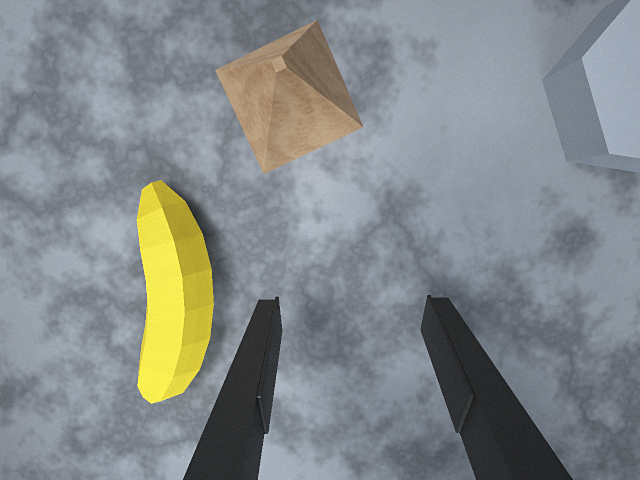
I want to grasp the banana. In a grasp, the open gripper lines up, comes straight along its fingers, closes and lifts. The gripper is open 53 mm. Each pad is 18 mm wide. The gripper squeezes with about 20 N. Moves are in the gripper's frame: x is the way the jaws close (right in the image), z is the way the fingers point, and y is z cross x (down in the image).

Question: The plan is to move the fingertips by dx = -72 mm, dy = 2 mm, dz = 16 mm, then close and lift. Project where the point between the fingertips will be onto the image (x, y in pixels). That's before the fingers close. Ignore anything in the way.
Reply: (176, 292)

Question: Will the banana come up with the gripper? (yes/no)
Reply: yes
